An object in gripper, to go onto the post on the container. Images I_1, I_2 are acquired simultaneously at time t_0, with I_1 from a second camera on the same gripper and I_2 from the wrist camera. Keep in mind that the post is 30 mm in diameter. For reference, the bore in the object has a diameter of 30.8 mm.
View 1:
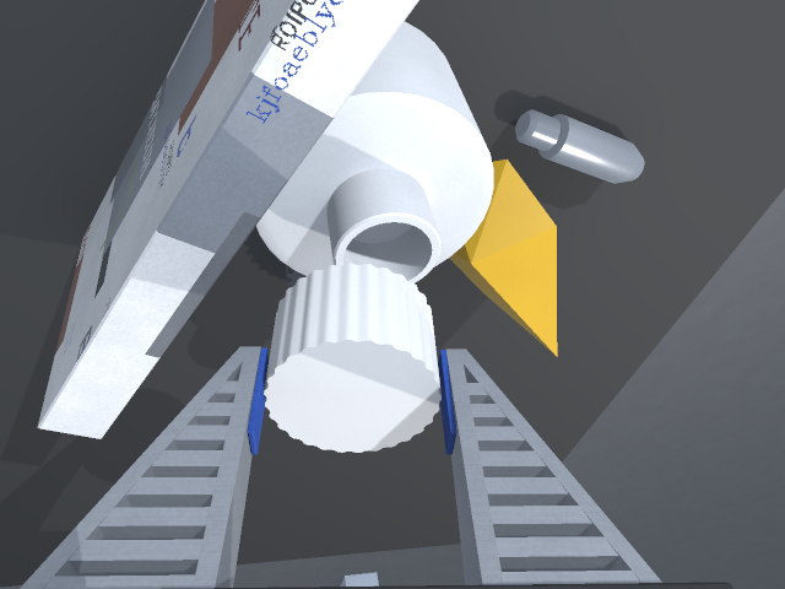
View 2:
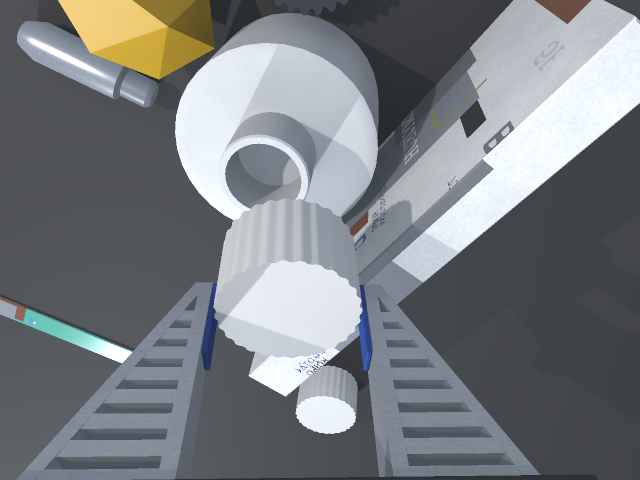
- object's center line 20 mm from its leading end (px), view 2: [288, 304]
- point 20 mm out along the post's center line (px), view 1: [400, 311]
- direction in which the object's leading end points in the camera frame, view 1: [-0.03, -0.66, 0.75]
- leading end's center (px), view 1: [354, 323]
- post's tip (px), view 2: [263, 179]
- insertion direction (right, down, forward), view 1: [-0.17, -0.73, 0.66]

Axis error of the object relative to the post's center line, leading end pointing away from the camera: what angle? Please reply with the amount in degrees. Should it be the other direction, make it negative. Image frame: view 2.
-4

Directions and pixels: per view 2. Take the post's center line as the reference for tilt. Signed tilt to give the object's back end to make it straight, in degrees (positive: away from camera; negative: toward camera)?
-4°
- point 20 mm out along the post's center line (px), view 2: [249, 212]
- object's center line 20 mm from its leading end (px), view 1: [353, 390]
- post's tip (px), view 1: [388, 256]
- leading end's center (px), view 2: [289, 250]

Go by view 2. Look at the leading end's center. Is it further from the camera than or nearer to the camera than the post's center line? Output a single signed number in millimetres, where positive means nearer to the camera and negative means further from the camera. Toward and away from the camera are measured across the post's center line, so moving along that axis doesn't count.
-3

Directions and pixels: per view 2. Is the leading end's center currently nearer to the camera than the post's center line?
no
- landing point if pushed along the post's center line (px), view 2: [302, 200]

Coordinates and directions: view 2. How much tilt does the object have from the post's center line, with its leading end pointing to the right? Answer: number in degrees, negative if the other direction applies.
-9

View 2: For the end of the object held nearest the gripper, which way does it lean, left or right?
right
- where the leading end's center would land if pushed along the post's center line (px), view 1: [341, 242]

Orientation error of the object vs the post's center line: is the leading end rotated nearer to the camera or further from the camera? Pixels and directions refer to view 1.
further

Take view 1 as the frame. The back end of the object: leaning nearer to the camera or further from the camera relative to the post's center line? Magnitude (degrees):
nearer, 8°

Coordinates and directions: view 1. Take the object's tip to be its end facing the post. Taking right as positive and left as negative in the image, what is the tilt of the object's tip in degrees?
7°

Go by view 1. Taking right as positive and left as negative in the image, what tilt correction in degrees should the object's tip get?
-7°
